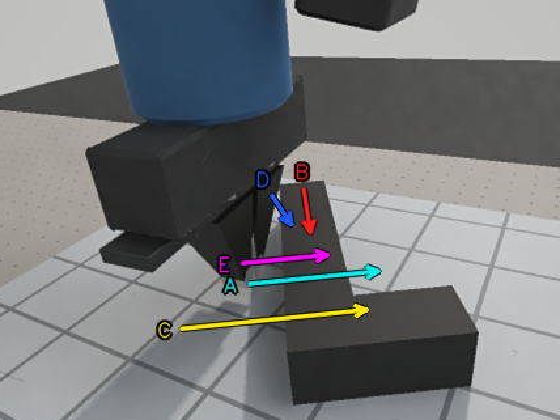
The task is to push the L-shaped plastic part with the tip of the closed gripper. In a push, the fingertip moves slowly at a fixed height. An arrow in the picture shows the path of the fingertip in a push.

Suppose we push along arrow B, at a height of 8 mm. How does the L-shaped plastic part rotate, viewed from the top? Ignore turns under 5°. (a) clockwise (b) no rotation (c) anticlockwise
b
